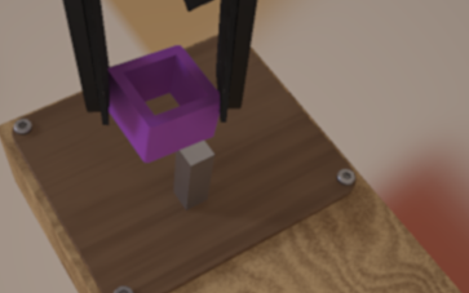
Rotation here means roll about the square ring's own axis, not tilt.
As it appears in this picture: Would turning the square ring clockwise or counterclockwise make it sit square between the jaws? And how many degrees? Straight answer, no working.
Clockwise, 29.6 degrees
